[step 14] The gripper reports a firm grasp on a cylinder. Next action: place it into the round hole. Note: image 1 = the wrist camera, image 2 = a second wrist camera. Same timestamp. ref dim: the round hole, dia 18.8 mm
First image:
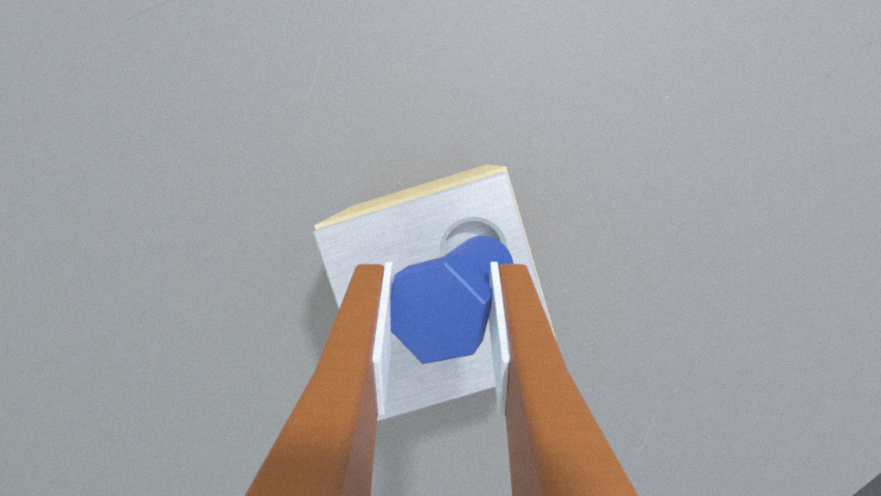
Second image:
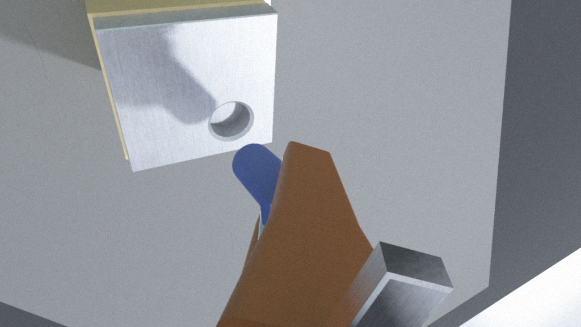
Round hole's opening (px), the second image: (231, 122)
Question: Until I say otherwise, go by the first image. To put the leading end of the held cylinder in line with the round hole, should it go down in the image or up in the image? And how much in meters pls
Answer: 0.0000 m
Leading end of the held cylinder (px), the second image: (252, 163)
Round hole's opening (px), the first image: (473, 250)
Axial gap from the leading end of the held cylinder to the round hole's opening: 0.0287 m
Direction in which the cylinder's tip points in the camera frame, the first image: [0.30, -0.19, 0.93]
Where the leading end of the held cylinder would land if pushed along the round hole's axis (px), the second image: (231, 124)
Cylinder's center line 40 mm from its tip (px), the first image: (438, 309)
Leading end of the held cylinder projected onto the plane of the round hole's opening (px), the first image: (477, 250)
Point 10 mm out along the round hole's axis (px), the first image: (475, 255)
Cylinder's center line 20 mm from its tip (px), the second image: (271, 182)
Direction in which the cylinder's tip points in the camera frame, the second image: [-0.43, -0.34, 0.84]
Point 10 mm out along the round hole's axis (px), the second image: (238, 134)
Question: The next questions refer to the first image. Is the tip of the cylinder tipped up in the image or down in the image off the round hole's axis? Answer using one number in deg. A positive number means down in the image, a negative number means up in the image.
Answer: -4
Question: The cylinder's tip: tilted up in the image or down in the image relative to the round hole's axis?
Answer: Up
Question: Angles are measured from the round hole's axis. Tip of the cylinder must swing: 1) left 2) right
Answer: 1
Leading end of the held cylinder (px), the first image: (483, 266)
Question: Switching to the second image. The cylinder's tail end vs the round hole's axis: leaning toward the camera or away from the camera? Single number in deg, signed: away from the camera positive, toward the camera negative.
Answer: -16
